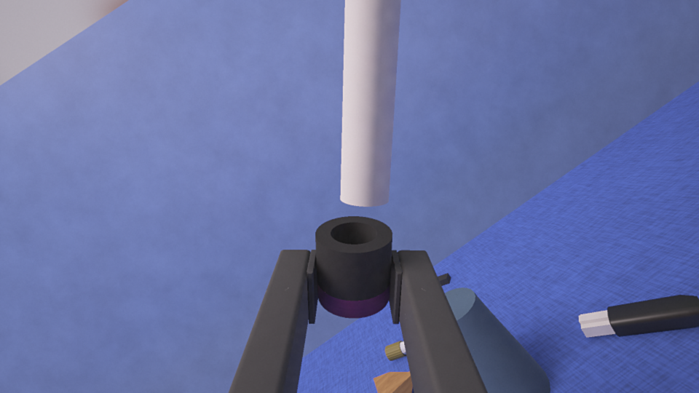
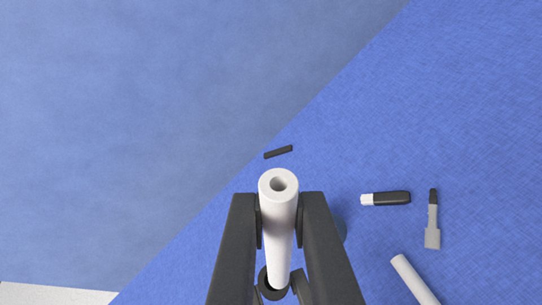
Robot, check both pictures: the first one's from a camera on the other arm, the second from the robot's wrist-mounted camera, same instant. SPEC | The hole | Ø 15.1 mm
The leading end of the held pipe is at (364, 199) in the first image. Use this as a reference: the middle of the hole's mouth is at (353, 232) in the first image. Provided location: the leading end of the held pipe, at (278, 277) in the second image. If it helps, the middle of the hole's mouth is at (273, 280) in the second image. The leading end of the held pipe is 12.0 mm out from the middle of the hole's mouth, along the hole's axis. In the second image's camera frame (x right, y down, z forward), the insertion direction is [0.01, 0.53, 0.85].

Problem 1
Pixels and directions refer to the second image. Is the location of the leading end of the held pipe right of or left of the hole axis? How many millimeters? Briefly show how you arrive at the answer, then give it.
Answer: Tip at (278, 277), hole at (273, 280)
Gap along the axis ≈ 12.0 mm
Pushed straight in, it lands at (278, 280)
Its miss has a component of 4.5 px right
Scale that way ≈ 1.34 px/mm
Offset = 4.5 / 1.34 = 3.4 mm
=> 3.4 mm right
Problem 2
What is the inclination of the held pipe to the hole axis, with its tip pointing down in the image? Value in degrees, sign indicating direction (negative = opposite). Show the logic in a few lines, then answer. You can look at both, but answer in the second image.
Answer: Tip at (278, 277)
50 mm back along its center line: (278, 253)
If it were straight, that would be at (279, 264)
The difference has a component of 11.6 px up in the image
At about 1.88 px/mm, that's 11.6 / 1.88 = 6.2 mm
Its back end leans asin(6.2 / 50) = 7° that way, so its tip points down in the image
=> 7
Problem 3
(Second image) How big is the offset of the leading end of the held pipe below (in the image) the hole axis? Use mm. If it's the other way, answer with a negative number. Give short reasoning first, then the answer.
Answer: Tip at (278, 277), hole at (273, 280)
Gap along the axis ≈ 12.0 mm
Pushed straight in, it lands at (278, 280)
Its miss has a component of 0.2 px up in the image
Scale that way ≈ 1.47 px/mm
Offset = 0.2 / 1.47 = 0.1 mm
=> -0.1
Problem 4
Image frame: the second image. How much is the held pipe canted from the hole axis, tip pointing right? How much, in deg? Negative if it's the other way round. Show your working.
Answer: Tip at (278, 277)
50 mm back along its center line: (278, 253)
If it were straight, that would be at (279, 264)
The difference has a component of 0.8 px left
At about 1.79 px/mm, that's 0.8 / 1.79 = 0.4 mm
Its back end leans asin(0.4 / 50) = 0° that way
=> 0
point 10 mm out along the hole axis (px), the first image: (353, 204)
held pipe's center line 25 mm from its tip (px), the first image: (368, 116)
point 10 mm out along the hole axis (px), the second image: (273, 278)
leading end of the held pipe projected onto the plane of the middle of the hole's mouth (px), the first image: (364, 234)
